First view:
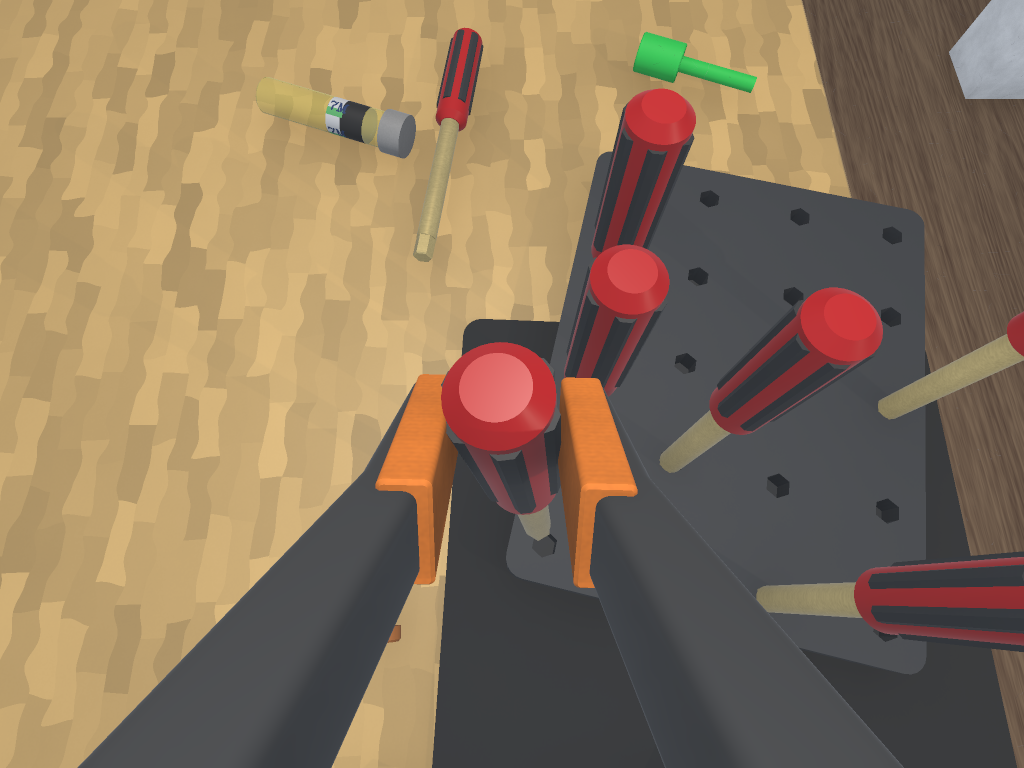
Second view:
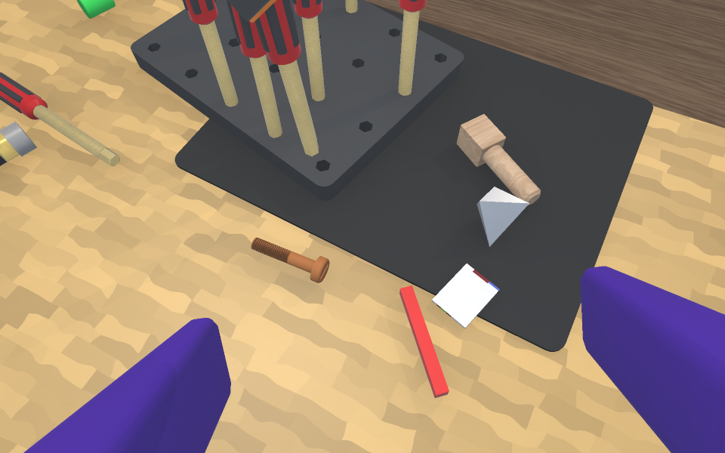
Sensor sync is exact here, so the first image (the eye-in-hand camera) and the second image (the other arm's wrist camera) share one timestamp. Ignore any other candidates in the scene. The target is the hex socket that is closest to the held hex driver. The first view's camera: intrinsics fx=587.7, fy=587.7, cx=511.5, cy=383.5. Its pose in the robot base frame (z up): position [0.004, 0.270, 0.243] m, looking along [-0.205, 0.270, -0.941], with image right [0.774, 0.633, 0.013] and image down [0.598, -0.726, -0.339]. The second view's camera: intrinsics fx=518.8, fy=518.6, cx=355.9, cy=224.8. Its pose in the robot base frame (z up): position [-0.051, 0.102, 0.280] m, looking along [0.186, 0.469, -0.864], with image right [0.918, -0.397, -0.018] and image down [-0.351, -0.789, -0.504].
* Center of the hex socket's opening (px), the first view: (544, 544)
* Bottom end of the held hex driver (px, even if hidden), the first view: (538, 527)
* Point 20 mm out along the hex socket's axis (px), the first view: (548, 539)
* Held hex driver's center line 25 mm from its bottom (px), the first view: (534, 516)
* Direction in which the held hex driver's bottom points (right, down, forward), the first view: [0.08, 0.36, 0.93]
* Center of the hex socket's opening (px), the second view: (322, 165)
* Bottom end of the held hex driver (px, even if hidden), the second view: (312, 150)
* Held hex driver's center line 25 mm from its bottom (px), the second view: (305, 125)
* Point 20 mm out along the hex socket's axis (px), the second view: (320, 145)
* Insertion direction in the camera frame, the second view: [0.02, 0.50, 0.86]
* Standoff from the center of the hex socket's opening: 16.3 mm
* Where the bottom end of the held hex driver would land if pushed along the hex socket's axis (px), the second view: (314, 166)
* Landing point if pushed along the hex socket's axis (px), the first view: (535, 532)

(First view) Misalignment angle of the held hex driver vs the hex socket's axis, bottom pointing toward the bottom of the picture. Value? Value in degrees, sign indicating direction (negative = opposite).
1

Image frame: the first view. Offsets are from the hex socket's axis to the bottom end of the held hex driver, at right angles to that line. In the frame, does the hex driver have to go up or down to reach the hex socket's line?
It has to go down in the frame.

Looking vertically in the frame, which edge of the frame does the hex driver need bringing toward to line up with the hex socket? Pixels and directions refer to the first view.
The bottom edge

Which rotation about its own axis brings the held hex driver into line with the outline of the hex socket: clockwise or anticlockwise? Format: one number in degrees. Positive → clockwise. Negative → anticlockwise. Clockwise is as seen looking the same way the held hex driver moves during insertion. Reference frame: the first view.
12

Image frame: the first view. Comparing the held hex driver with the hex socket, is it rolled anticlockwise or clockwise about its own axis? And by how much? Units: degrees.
12° anticlockwise

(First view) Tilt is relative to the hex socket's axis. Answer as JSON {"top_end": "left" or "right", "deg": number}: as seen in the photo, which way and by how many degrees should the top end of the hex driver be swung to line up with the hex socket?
{"top_end": "right", "deg": 5}

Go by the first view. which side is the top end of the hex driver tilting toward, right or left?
left

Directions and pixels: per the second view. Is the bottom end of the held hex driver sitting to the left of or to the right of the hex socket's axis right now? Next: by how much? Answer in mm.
5.3 mm left

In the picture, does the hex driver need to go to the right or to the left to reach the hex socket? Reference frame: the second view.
It needs to go to the right.

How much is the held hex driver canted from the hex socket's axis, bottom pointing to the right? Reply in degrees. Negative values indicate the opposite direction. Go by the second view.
4
